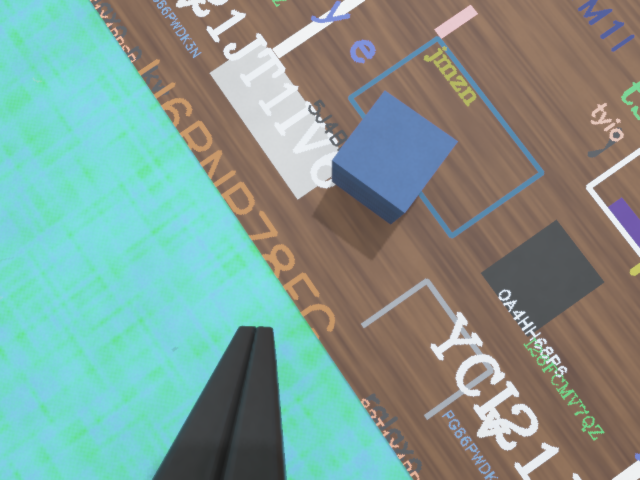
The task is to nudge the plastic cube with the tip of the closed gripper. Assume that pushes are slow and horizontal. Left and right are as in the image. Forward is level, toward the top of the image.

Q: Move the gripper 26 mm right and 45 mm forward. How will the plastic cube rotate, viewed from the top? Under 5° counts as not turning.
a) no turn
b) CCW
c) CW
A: c

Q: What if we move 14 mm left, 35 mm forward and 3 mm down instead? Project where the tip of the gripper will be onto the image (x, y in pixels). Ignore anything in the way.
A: (215, 213)

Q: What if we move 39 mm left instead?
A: (121, 335)

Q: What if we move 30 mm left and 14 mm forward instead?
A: (155, 284)
